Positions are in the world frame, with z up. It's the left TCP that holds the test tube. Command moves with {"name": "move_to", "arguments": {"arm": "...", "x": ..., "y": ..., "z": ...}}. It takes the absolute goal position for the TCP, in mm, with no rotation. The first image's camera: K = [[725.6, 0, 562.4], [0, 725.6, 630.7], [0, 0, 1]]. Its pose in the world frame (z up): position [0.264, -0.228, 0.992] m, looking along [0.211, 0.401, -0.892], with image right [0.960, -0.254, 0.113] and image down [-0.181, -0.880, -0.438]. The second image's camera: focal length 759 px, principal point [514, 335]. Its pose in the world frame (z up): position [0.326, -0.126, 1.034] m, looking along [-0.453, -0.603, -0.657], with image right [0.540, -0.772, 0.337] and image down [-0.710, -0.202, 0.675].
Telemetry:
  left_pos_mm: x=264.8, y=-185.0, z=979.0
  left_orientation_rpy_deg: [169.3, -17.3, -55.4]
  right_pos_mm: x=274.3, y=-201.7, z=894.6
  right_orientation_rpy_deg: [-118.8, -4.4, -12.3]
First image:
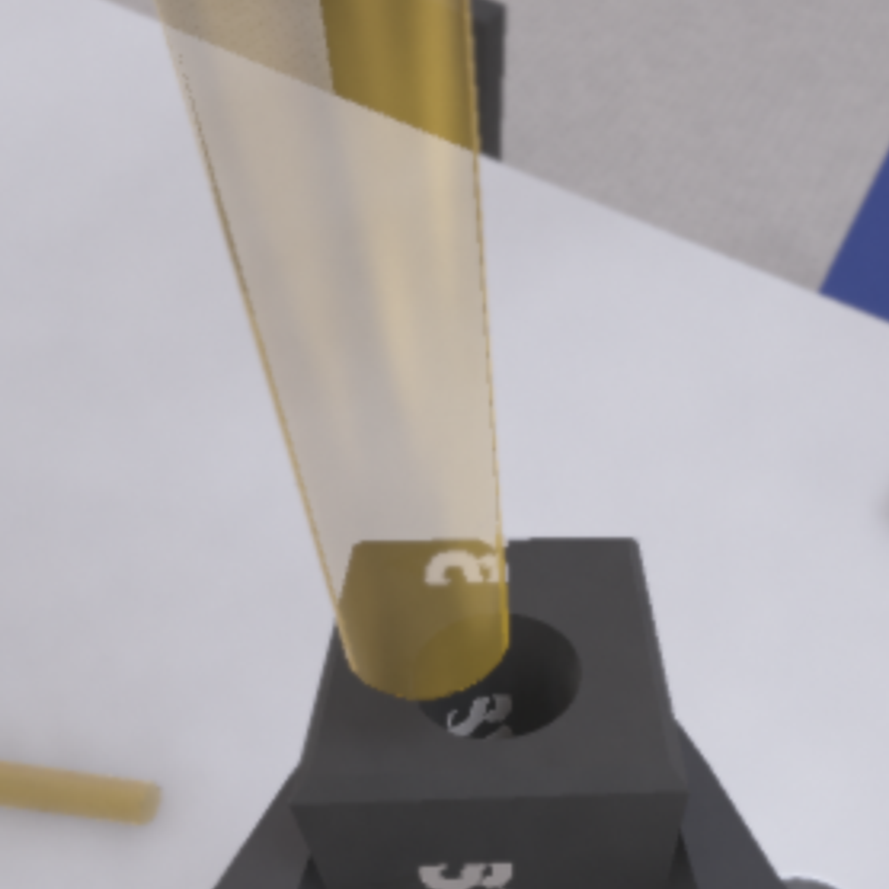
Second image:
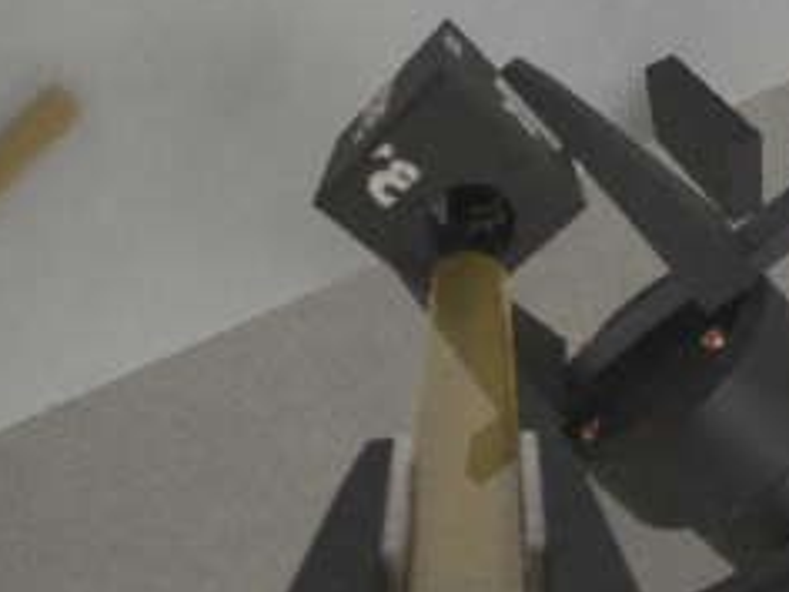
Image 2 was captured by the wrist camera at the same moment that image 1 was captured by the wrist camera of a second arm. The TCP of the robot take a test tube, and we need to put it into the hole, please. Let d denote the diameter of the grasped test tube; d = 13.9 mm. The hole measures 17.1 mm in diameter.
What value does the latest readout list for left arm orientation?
[169.3, -17.3, -55.4]
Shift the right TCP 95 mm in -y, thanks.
{"name": "move_to", "arguments": {"arm": "right", "x": 274.3, "y": -296.7, "z": 894.6}}
